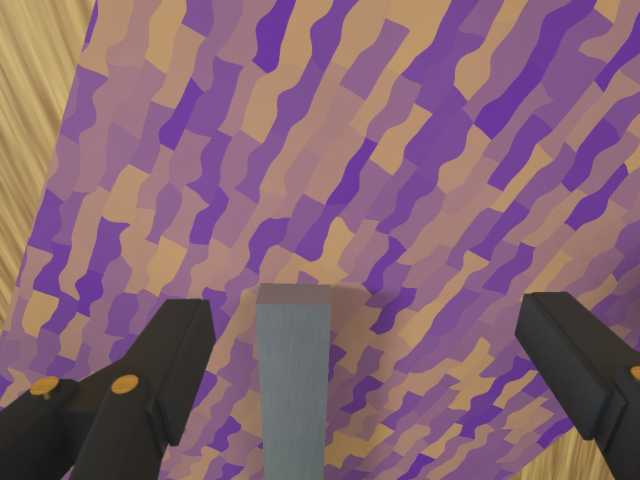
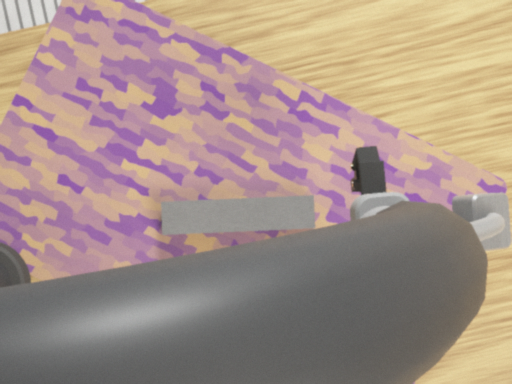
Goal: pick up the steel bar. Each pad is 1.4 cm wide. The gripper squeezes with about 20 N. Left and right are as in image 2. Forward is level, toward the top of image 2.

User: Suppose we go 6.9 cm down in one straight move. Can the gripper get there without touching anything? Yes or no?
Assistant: Yes
